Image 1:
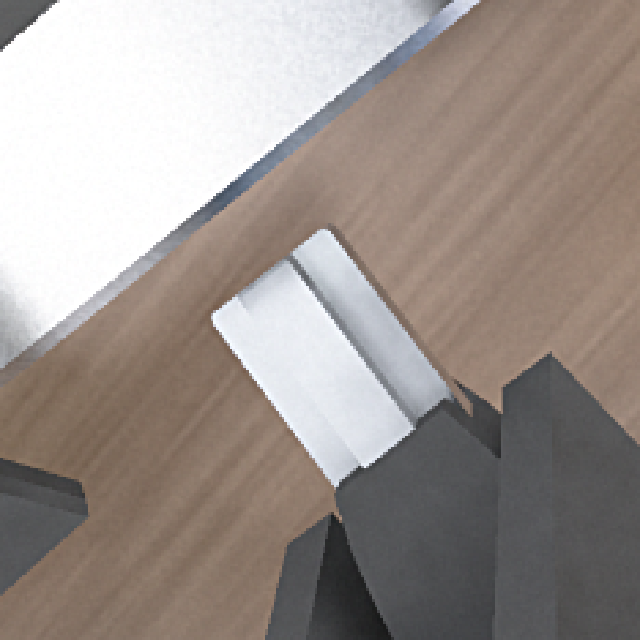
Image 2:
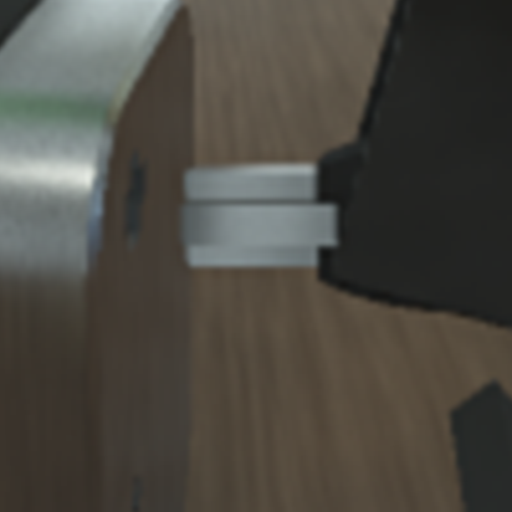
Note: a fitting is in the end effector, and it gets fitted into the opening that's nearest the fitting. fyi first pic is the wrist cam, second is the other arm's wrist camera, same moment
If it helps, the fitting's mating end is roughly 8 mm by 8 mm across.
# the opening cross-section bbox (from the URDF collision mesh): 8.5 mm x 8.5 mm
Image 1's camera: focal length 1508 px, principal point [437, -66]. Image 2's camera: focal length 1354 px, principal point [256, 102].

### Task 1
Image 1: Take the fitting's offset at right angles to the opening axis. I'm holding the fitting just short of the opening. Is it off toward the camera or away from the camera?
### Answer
It's off away from the camera.

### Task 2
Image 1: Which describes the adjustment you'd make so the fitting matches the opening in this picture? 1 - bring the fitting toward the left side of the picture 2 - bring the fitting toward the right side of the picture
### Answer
1

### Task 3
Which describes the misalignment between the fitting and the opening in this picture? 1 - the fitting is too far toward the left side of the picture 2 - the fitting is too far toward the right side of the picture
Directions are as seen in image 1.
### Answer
2

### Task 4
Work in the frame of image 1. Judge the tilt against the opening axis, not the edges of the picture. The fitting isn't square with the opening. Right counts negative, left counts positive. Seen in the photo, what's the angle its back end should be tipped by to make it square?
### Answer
-2°

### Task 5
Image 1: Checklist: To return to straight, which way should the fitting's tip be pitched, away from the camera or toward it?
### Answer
The tip should be pitched 5° toward the camera.
